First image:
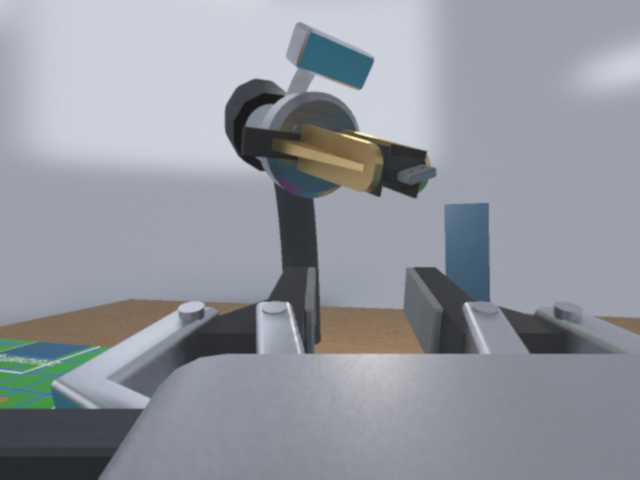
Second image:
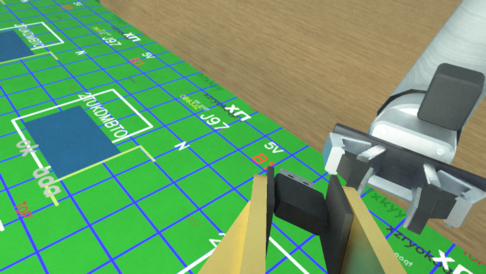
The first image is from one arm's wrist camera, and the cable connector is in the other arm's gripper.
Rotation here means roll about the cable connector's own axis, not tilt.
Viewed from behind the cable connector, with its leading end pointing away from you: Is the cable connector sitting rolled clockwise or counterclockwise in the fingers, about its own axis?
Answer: clockwise
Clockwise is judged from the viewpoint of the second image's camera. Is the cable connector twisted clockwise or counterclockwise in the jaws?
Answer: clockwise
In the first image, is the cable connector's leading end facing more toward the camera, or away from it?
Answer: toward
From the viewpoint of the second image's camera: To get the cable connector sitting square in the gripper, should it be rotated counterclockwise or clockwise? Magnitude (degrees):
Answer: counterclockwise, 19 deg
